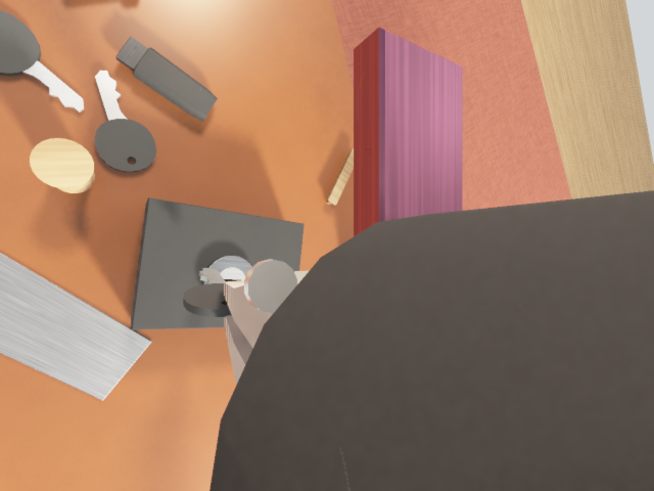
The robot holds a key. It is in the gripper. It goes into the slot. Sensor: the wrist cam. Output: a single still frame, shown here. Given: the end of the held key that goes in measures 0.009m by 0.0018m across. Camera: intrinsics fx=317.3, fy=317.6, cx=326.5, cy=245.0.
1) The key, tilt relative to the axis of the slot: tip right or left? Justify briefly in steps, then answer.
Tip at (205, 270)
50 mm back along its center line: (230, 312)
If it were straight, that would be at (236, 279)
The difference has a component of 4.7 px left
At about 3.0 px/mm, that's 4.7 / 3.0 = 1.6 mm
Its back end leans asin(1.6 / 50) = 2° that way, so its tip points right
Answer: right
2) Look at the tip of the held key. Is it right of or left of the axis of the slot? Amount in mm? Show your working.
Tip at (205, 270), slot at (231, 281)
Gap along the axis ≈ 8.1 mm
Pushed straight in, it lands at (202, 268)
Its miss has a component of 29.4 px left
Scale that way ≈ 2.05 px/mm
Offset = 29.4 / 2.05 = 14.3 mm
Answer: 14.3 mm left
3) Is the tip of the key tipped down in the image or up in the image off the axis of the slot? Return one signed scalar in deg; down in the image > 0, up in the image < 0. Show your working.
Tip at (205, 270)
50 mm back along its center line: (230, 312)
If it were straight, that would be at (236, 279)
The difference has a component of 32.7 px down in the image
At about 2.98 px/mm, that's 32.7 / 2.98 = 11.0 mm
Its back end leans asin(11.0 / 50) = 13° that way, so its tip points up in the image
Answer: -13
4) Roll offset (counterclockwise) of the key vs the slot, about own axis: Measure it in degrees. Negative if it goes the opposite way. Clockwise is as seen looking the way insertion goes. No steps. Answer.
+6
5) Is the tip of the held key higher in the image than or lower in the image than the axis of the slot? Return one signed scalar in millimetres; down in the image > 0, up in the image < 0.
-7.3
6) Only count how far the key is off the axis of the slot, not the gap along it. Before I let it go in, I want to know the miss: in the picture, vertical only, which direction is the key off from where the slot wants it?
Up
